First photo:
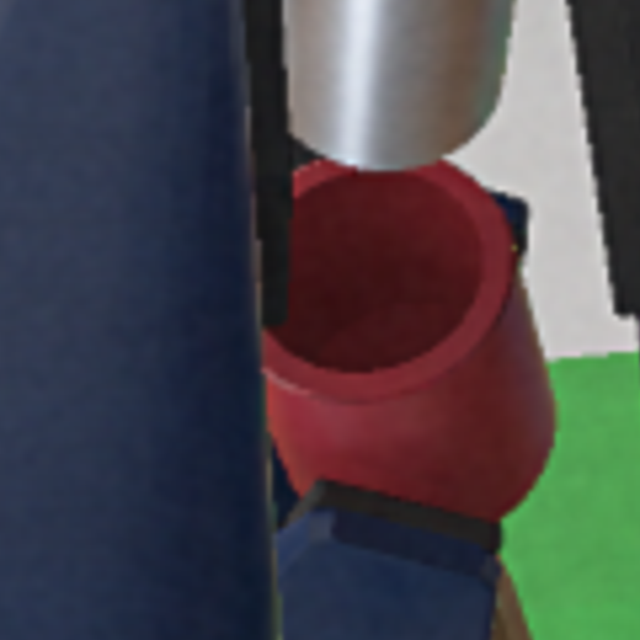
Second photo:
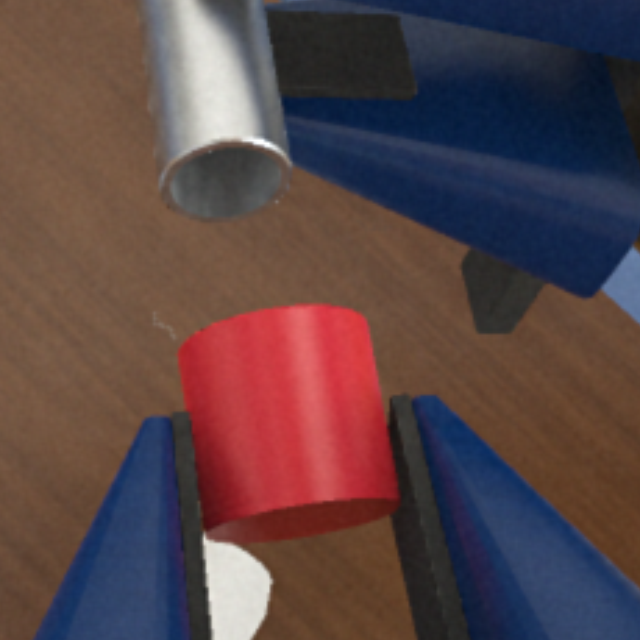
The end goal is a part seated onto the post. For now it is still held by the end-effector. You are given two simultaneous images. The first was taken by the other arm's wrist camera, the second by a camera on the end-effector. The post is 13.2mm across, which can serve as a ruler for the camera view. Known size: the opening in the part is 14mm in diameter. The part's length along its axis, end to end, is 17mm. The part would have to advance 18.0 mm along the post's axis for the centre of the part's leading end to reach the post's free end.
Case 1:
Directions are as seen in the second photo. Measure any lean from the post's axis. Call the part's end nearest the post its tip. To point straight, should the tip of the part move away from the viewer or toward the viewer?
away

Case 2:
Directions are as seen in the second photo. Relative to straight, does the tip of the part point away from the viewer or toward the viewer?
toward

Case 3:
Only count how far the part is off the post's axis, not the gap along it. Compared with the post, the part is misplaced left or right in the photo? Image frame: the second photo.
Right

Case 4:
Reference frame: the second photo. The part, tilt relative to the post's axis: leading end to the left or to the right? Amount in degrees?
1° left

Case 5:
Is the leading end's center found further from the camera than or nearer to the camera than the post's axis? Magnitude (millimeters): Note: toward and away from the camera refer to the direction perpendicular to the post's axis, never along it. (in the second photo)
0.4 mm further
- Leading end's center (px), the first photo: [366, 267]
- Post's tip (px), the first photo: [381, 67]
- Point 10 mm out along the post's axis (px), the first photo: [373, 165]
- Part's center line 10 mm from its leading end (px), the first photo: [396, 358]
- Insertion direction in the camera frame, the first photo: [-0.01, -0.67, -0.74]
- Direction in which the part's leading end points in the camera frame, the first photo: [-0.24, -0.71, -0.66]
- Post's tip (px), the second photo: [226, 183]
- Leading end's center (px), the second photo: [271, 338]
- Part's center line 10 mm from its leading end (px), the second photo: [289, 442]
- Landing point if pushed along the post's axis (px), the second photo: [247, 182]
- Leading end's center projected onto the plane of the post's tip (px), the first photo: [380, 99]
